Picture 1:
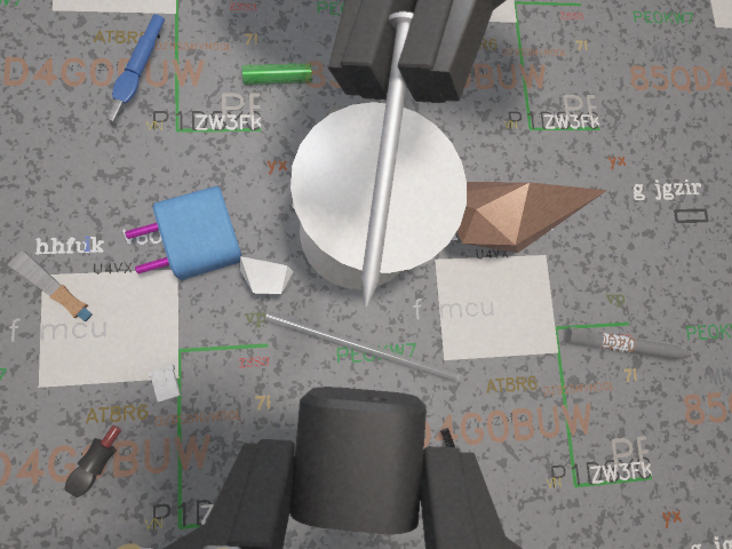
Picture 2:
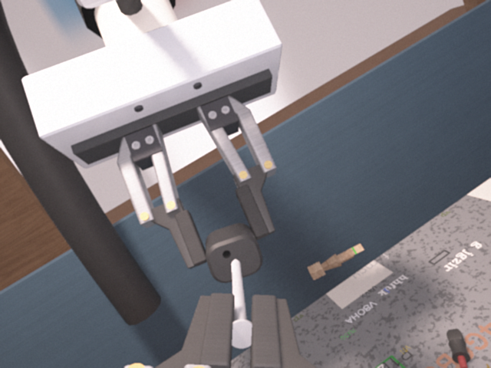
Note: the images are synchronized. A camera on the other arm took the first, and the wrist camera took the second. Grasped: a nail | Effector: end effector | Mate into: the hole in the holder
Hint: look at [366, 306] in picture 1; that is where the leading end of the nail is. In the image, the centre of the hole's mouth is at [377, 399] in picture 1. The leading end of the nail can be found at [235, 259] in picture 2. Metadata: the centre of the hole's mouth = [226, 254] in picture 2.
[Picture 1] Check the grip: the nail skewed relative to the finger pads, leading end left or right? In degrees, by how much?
Right, 4°
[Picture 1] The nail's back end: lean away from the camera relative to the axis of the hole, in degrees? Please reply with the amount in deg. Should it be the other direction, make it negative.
-1
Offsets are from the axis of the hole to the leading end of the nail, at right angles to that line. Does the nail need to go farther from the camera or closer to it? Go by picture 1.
Farther from the camera, by 2.8 mm.
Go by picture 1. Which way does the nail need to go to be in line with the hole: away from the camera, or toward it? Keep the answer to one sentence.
It needs to go away from the camera.
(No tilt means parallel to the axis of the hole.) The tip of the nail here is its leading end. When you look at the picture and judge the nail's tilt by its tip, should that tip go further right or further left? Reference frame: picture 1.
The tip should go further right.
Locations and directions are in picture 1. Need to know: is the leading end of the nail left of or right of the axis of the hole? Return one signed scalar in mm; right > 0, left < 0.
-3.9
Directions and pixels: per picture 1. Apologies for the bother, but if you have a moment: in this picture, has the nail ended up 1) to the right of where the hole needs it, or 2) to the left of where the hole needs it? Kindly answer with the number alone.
2
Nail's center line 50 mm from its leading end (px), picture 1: [398, 78]
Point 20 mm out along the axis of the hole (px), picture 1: [384, 305]
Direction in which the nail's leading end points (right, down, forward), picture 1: [-0.14, 0.99, -0.06]
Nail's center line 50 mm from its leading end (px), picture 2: [240, 313]
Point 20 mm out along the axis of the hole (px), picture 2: [229, 268]
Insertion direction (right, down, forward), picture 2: [-0.13, -0.13, 0.98]
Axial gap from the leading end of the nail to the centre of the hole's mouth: 19.5 mm
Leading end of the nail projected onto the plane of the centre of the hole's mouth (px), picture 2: [231, 246]
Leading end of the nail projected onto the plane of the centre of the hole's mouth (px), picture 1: [358, 399]
